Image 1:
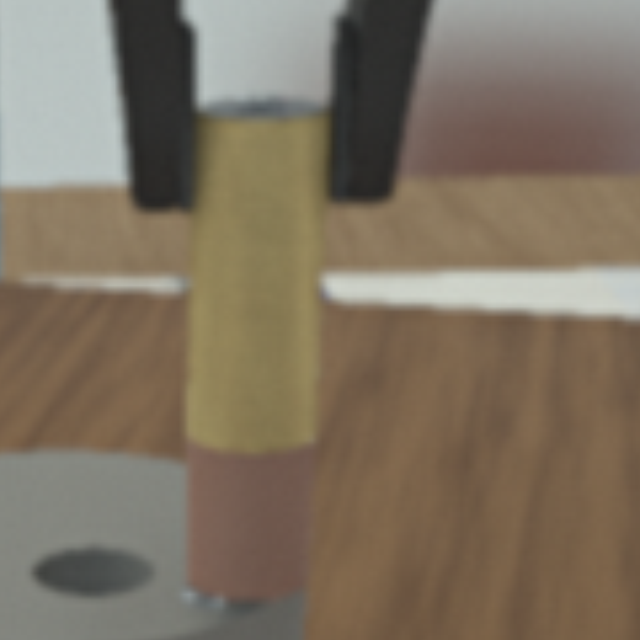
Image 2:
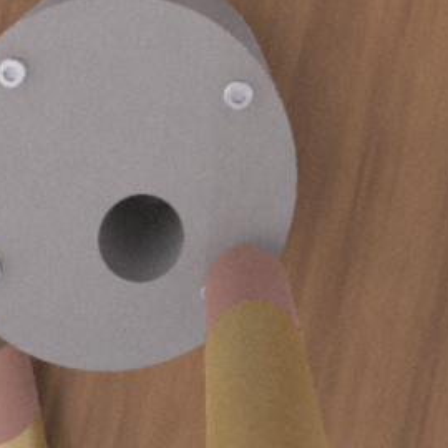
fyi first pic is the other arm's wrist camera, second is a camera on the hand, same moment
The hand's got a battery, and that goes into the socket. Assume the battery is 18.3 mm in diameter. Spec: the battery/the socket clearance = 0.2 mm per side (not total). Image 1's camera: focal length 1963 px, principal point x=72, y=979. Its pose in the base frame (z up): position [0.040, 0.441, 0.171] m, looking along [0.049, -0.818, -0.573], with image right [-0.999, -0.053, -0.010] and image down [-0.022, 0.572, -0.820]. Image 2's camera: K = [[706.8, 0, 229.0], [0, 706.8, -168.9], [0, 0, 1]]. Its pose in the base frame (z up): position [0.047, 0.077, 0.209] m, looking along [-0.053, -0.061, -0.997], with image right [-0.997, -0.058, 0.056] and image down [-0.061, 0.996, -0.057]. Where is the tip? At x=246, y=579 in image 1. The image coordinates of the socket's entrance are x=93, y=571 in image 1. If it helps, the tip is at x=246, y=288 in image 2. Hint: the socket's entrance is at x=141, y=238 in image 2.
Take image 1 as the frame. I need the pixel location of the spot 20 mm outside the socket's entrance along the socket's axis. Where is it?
x=93, y=444
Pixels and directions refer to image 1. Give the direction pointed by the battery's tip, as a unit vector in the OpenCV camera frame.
[0.02, 0.84, 0.54]
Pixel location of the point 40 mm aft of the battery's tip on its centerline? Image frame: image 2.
x=263, y=424
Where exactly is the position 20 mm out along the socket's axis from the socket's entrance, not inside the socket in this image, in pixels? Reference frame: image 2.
x=134, y=292
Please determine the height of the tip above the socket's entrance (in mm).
2.6 mm
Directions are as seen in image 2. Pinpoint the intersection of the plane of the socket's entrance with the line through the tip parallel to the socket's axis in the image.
x=245, y=281
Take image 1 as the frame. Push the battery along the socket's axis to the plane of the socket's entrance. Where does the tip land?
x=246, y=596
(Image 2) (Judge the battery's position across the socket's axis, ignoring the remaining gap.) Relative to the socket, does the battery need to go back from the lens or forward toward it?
Forward toward the lens, 10.1 mm.
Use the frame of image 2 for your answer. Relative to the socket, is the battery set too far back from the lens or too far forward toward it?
Too far back from the lens, 10.1 mm.
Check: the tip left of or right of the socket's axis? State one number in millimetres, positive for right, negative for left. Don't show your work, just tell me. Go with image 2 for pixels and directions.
22.6
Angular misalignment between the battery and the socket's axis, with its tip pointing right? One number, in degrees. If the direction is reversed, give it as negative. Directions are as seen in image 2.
0
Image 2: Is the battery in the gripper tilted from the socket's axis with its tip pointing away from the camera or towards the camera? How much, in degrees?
away, 2°
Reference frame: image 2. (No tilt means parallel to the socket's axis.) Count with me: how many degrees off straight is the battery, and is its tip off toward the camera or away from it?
2 degrees, away from the camera.
